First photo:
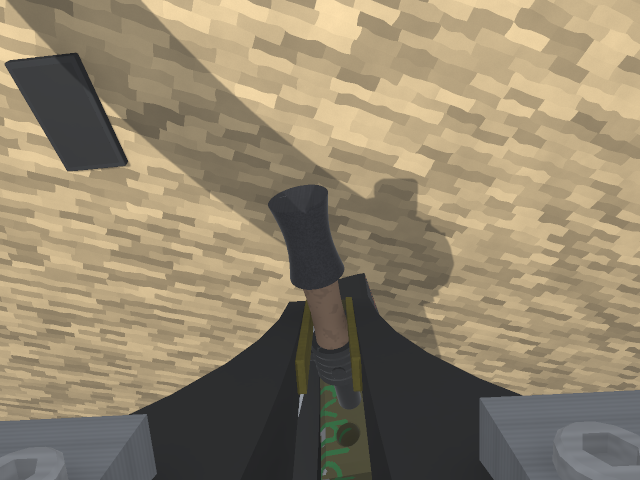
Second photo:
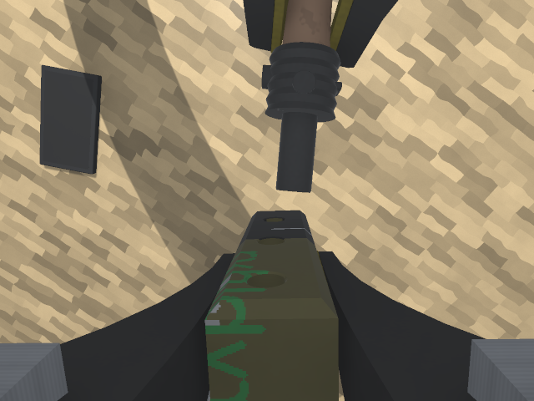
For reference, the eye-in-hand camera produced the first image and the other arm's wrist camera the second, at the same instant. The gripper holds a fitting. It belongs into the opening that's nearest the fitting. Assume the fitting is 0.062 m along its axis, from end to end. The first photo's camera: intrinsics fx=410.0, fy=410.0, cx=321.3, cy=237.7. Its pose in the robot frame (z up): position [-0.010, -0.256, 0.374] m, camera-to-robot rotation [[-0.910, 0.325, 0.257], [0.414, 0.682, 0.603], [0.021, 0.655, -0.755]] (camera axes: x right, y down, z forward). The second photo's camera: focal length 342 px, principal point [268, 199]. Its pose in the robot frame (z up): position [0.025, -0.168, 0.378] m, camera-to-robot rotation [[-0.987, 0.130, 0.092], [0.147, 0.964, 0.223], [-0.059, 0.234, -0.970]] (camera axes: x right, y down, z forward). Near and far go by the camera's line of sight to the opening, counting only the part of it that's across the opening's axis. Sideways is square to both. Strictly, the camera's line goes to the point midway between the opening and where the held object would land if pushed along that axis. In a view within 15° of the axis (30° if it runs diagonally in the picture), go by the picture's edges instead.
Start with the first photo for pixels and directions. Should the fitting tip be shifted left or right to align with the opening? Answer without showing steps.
left
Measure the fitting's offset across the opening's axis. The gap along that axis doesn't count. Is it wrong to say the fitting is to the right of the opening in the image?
No
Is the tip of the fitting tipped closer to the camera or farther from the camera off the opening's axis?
closer
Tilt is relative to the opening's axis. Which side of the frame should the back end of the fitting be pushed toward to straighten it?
Left
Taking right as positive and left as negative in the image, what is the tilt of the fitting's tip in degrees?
-8°
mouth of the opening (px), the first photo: [347, 433]
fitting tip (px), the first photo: [350, 400]
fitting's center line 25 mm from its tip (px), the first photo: [332, 332]
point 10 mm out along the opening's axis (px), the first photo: [337, 416]
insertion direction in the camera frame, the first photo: [0.31, 0.77, 0.56]
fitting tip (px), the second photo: [293, 191]
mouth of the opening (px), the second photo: [266, 279]
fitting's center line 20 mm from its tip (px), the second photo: [303, 77]
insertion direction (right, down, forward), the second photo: [0.04, 0.99, 0.15]
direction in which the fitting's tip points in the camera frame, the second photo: [-0.08, 1.00, 0.05]
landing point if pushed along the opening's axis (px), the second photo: [295, 278]
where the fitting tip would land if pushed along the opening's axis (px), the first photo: [365, 429]
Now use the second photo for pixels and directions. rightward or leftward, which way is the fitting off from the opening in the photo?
rightward
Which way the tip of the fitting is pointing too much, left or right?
It points too much to the left.
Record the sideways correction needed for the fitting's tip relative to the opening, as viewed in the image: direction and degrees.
Right, 7°
